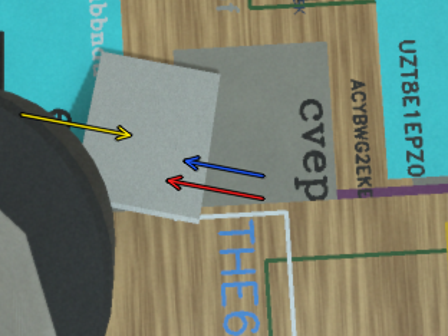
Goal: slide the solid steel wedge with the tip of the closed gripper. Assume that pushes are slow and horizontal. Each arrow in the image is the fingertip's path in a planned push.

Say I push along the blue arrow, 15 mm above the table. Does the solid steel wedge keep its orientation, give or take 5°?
Yes
